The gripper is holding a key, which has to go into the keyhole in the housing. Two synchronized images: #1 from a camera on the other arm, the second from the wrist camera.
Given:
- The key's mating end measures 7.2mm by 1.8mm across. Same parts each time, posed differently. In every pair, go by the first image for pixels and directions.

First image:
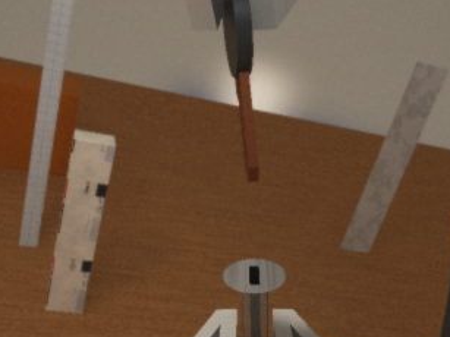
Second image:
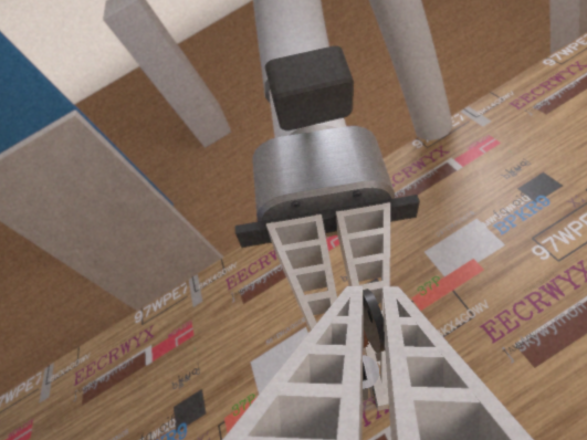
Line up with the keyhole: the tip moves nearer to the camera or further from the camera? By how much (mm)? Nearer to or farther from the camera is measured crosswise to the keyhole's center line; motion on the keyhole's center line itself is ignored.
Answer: 1 mm further
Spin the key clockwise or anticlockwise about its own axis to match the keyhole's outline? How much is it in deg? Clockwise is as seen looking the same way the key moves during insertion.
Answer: 8° clockwise
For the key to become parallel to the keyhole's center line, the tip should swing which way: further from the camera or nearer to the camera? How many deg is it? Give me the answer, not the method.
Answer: 15° further
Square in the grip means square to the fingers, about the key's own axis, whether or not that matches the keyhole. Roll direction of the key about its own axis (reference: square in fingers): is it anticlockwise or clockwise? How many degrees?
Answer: 20° anticlockwise
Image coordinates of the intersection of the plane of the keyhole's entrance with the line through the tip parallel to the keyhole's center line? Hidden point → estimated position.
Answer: (254, 278)

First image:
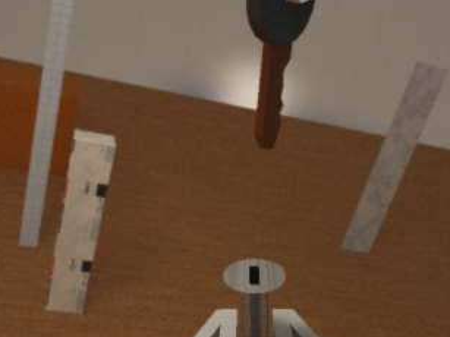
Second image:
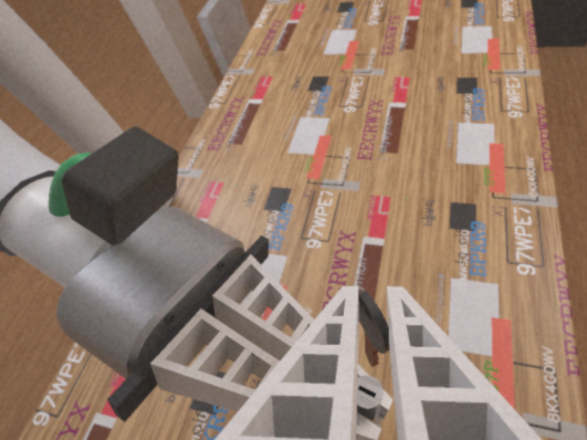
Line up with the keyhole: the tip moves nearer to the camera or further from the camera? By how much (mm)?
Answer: 3 mm nearer
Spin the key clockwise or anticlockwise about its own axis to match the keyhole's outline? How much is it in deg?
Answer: 35° anticlockwise
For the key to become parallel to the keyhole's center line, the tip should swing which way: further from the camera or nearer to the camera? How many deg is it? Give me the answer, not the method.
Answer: 1° further
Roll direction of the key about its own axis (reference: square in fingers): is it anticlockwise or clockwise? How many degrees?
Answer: 30° anticlockwise
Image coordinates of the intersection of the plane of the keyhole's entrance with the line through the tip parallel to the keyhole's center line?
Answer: (267, 268)

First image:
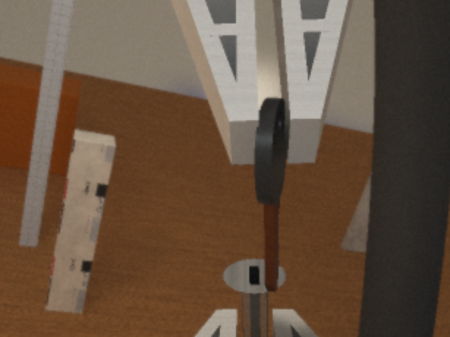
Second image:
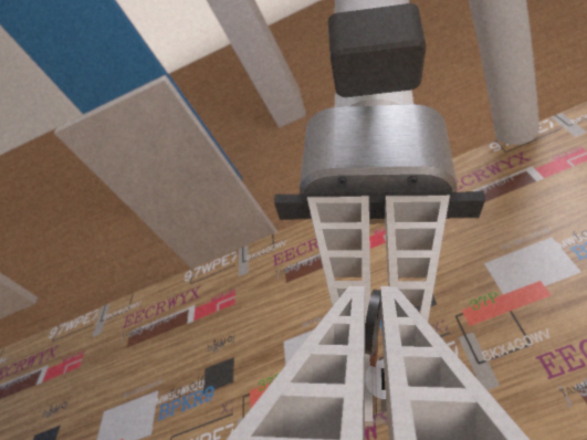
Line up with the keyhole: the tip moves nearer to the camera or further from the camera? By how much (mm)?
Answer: 5 mm further
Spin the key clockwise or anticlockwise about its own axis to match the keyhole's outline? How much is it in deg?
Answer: 12° anticlockwise
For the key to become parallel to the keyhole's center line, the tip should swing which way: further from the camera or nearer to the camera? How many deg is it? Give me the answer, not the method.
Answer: 0°
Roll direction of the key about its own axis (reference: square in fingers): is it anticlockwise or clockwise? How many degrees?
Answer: 12° clockwise
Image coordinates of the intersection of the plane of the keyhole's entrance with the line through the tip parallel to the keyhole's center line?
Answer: (272, 289)

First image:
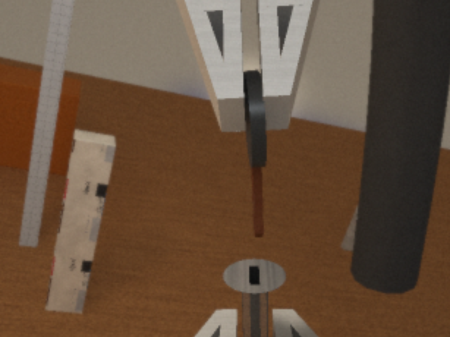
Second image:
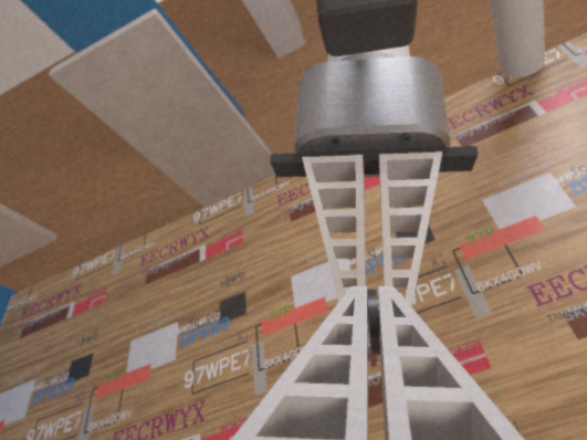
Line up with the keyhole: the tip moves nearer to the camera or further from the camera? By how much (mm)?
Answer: 13 mm nearer
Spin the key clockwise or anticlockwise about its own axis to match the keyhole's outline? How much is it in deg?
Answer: 4° clockwise
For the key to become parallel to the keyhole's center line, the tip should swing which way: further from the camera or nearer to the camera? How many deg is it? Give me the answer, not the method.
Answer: 10° nearer
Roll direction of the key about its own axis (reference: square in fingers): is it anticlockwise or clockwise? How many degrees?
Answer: 4° anticlockwise
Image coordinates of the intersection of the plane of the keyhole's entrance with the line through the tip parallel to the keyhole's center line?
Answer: (258, 245)

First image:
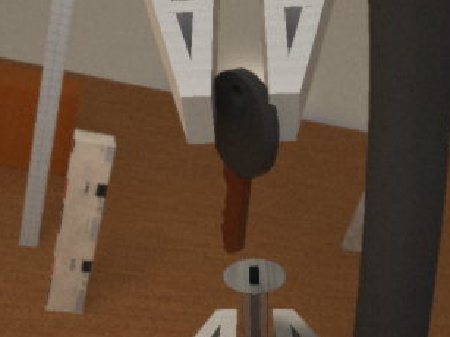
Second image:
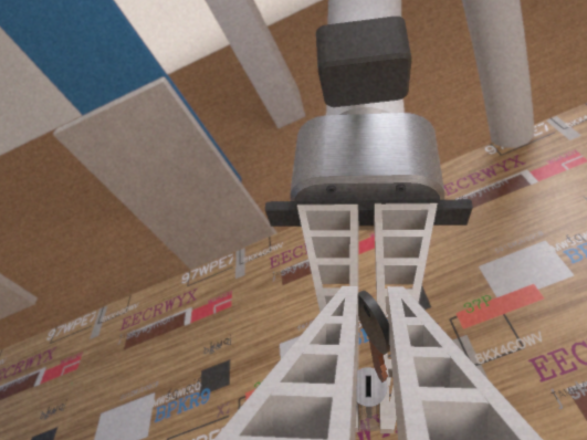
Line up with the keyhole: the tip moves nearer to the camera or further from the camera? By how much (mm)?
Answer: 0 mm
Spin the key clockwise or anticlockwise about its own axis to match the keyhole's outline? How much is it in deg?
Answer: 32° clockwise
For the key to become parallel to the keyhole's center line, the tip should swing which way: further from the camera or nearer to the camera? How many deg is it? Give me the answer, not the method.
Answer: 11° nearer
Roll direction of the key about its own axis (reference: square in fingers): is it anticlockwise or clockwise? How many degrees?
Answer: 31° anticlockwise
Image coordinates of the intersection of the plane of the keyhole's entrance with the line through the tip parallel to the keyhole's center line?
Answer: (231, 275)
